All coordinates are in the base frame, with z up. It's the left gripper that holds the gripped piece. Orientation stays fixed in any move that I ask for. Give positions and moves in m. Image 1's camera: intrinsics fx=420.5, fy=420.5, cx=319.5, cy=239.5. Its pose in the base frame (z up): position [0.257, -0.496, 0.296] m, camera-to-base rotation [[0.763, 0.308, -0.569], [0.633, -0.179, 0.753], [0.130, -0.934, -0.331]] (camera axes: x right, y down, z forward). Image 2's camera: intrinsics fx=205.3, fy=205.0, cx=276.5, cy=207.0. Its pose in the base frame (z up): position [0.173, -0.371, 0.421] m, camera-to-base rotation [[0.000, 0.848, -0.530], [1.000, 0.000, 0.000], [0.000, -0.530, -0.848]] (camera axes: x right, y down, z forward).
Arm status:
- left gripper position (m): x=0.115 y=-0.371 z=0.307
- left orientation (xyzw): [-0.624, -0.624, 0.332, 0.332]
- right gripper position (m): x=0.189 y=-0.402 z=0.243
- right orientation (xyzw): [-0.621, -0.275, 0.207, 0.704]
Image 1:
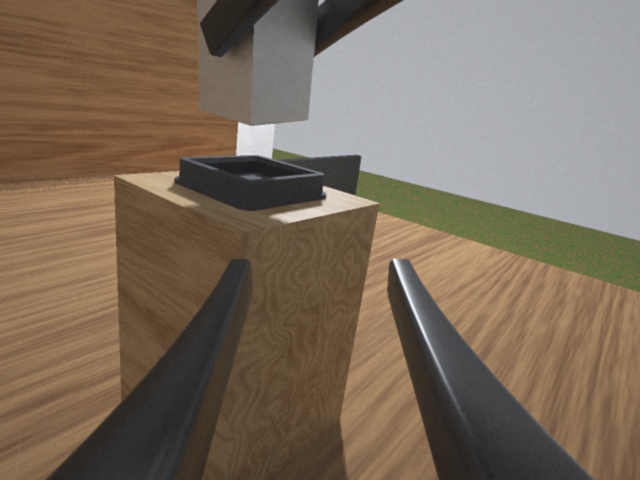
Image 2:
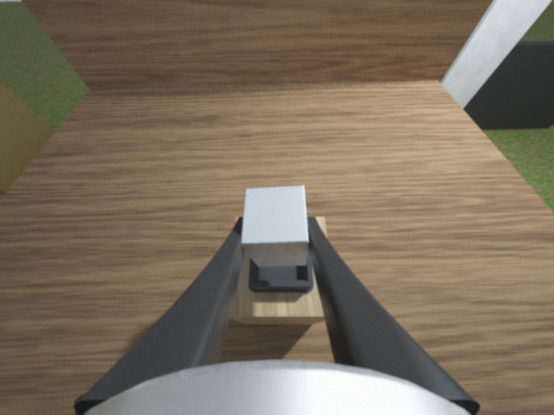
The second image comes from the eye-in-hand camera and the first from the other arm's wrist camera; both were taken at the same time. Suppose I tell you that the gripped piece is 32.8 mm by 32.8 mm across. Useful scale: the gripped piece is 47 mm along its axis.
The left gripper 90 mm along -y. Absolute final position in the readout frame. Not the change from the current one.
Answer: x=0.115 y=-0.461 z=0.307

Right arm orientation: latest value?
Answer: [-0.621, -0.275, 0.207, 0.704]
